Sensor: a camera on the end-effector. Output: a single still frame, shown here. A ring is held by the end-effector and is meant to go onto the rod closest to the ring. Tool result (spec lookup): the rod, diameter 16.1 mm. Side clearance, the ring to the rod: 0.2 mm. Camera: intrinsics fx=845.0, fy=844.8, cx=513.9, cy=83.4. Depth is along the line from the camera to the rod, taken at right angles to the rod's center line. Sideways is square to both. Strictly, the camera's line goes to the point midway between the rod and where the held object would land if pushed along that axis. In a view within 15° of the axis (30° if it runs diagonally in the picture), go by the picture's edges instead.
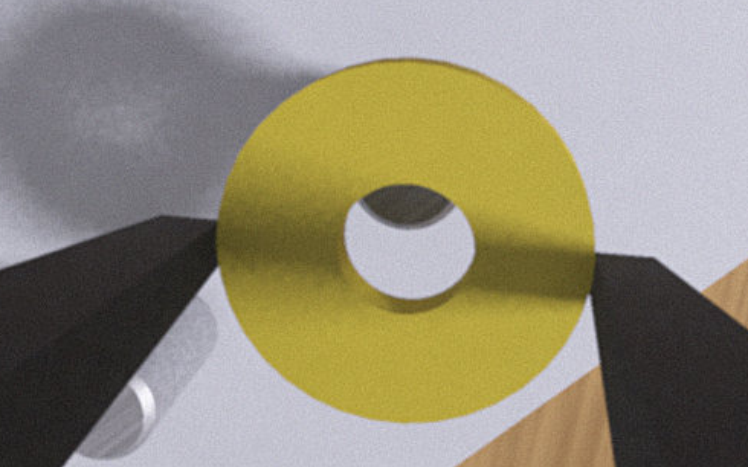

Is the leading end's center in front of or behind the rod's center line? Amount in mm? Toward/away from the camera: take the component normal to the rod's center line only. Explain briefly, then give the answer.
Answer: Leading end at x=410, y=236, rod at x=406, y=176
Gap along the axis ≈ 9.5 mm
Pushed straight on, it lands at x=419, y=212
Its miss has a component of 28.2 px away from the viewer
Scale that way ≈ 7.04 px/mm
Offset = 28.2 / 7.04 = 4.0 mm
Answer: 4.0 mm behind
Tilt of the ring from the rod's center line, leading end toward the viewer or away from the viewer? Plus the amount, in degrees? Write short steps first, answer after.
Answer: Leading end at x=410, y=236
10 mm back along its center line: x=399, y=266
If it were straight, that would be at x=399, y=266
The difference has a component of 0.0 px toward the viewer
At about 8.3 px/mm, that's 0.0 / 8.3 = 0.0 mm
Its rear end leans asin(0.0 / 10) = 0° that way
Answer: 0°
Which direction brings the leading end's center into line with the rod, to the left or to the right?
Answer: left
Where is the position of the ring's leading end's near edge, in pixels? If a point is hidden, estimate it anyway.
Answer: x=481, y=72
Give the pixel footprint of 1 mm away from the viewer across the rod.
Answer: 7.1
